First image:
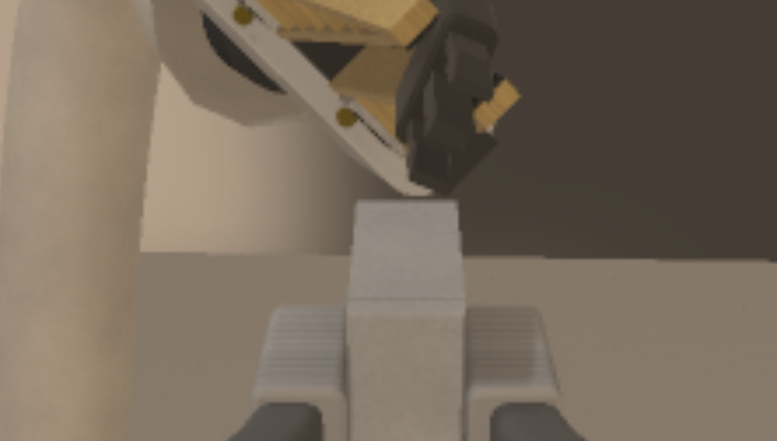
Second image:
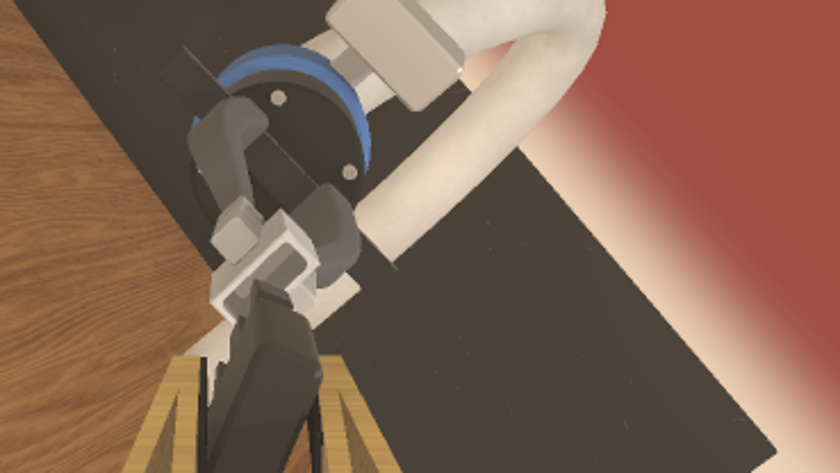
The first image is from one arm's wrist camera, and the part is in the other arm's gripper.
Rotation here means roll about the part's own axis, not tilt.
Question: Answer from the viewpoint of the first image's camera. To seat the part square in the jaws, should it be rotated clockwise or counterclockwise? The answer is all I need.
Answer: Clockwise

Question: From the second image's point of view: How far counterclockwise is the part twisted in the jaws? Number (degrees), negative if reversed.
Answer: -23
